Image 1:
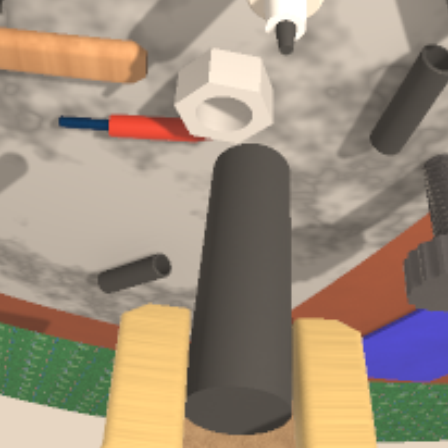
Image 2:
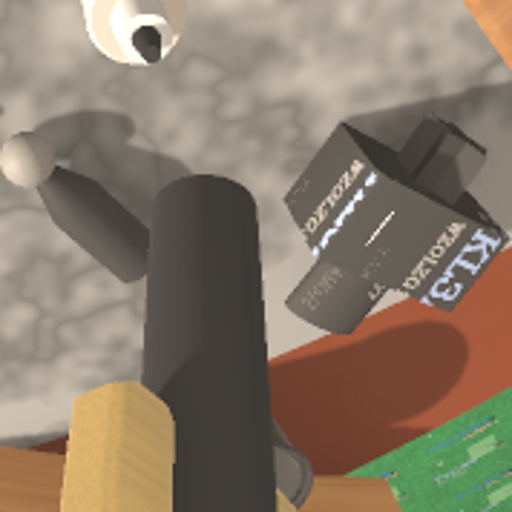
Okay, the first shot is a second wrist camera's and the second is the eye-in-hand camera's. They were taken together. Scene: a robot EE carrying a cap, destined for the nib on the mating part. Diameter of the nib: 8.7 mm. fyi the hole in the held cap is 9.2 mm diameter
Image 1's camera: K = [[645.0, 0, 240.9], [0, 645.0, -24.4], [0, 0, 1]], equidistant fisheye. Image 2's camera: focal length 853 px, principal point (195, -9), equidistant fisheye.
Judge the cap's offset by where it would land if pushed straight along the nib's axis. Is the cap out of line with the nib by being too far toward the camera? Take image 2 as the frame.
No
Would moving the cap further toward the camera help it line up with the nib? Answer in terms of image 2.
Yes
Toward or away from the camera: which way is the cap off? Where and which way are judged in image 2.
Away from the camera
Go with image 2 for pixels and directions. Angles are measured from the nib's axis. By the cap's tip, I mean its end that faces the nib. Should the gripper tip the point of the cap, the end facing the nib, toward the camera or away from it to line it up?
Away from it
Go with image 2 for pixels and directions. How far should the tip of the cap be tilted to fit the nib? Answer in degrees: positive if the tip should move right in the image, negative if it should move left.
-14°
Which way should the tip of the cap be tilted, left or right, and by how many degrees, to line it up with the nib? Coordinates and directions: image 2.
Left, 14 degrees
